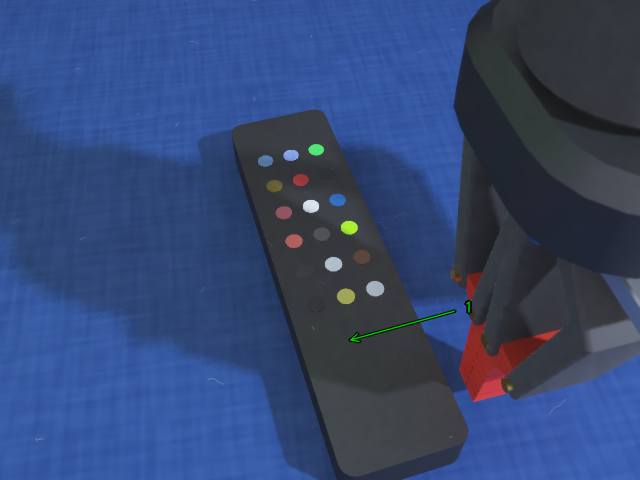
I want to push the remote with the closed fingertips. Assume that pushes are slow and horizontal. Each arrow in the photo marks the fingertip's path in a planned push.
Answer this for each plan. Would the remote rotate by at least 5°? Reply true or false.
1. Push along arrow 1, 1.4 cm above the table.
true
